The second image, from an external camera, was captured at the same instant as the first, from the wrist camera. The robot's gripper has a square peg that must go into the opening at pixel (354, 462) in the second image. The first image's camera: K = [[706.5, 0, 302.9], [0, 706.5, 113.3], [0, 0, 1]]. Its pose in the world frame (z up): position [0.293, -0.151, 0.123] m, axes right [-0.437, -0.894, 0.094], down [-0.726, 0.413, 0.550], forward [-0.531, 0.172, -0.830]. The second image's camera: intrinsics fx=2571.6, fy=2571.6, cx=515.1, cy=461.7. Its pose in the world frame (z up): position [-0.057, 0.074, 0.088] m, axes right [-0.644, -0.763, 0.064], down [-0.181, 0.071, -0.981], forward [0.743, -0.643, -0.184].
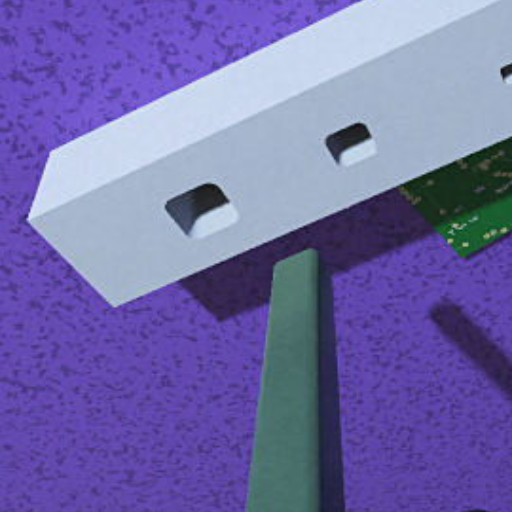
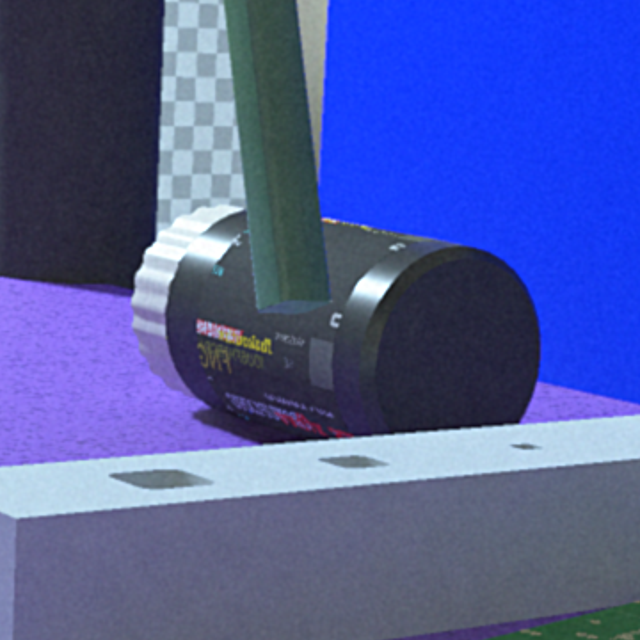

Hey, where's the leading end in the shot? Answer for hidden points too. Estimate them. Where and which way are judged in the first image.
[303, 275]

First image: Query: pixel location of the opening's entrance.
[351, 145]

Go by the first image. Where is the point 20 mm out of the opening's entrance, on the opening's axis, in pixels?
[370, 220]

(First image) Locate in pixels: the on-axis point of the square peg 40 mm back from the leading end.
[298, 453]

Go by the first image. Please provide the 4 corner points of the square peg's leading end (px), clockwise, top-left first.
[270, 264], [315, 245], [336, 286], [292, 304]

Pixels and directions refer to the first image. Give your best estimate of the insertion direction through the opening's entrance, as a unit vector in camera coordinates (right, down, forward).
[-0.09, -0.55, 0.83]

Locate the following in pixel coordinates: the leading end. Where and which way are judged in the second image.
[294, 307]

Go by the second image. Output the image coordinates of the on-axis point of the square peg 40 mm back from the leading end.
[261, 11]

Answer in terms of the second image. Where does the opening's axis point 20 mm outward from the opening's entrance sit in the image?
[362, 316]

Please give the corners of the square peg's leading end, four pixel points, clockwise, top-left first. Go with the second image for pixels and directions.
[253, 313], [286, 300], [336, 301], [303, 313]

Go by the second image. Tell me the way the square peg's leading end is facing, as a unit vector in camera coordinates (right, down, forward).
[0.12, 0.99, -0.12]

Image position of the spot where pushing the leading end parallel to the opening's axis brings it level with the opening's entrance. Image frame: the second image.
[286, 473]

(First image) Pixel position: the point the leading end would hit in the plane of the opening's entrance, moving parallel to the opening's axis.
[292, 187]

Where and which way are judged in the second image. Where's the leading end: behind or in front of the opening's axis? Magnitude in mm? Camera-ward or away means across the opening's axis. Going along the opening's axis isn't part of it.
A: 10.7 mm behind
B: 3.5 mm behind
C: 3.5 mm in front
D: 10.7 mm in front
D

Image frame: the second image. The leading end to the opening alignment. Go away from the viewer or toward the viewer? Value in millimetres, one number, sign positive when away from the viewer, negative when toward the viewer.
10.7

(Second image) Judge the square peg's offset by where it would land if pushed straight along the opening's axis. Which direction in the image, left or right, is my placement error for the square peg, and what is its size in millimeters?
Left, 9.0 mm

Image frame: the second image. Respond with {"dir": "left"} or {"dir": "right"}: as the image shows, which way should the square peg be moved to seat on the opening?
{"dir": "right"}

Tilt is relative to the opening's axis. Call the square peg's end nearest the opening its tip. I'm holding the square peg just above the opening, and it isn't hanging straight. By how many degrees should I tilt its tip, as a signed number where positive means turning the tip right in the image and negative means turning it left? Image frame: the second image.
-9.3°

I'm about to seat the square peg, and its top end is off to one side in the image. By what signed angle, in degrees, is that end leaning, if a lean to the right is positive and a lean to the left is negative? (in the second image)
-9.3°

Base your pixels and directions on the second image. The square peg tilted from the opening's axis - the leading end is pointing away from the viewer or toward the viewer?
Toward
